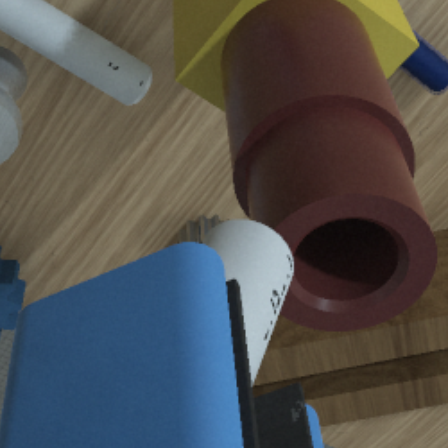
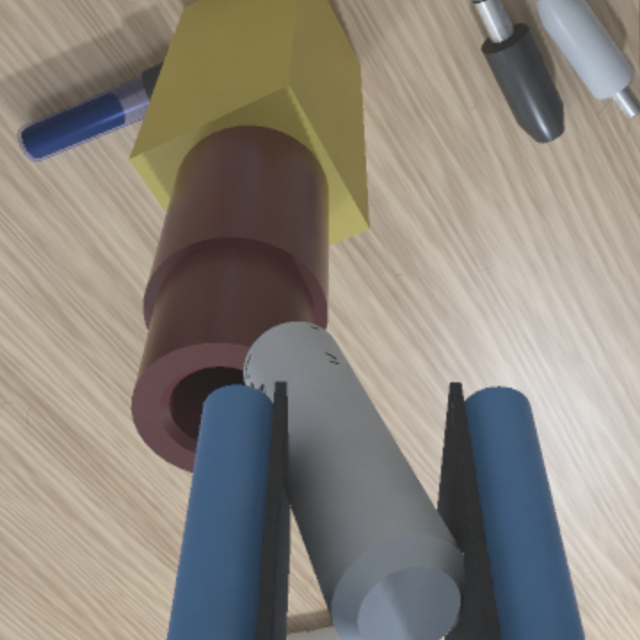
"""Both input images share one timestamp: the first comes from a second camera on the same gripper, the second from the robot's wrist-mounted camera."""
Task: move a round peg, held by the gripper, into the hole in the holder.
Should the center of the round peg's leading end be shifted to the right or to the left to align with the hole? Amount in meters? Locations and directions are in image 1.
0.0131 m right
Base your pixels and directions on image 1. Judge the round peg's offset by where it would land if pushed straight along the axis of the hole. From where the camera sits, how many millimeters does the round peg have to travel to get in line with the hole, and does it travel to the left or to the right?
13.1 mm, to the right
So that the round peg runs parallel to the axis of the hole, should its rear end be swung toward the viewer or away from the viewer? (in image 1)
away
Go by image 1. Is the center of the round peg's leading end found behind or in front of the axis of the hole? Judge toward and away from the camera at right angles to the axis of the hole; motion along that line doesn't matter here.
in front
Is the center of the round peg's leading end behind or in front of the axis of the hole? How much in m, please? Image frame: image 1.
0.0068 m in front
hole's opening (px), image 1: (346, 266)
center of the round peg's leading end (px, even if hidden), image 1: (249, 254)
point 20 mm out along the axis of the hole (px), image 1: (372, 368)
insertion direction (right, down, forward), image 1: [-0.01, -0.58, 0.81]
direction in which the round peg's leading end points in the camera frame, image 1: [0.31, -0.46, 0.83]
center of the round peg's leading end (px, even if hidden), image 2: (290, 361)
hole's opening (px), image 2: (222, 413)
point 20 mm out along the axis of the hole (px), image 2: (207, 522)
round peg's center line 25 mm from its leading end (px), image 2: (335, 456)
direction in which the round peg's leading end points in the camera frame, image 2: [-0.26, -0.35, 0.90]
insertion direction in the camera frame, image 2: [-0.02, -0.57, 0.82]
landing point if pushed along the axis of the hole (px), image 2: (290, 353)
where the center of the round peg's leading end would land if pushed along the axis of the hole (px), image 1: (248, 246)
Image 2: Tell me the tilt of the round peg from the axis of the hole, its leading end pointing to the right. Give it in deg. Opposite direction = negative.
-12.3
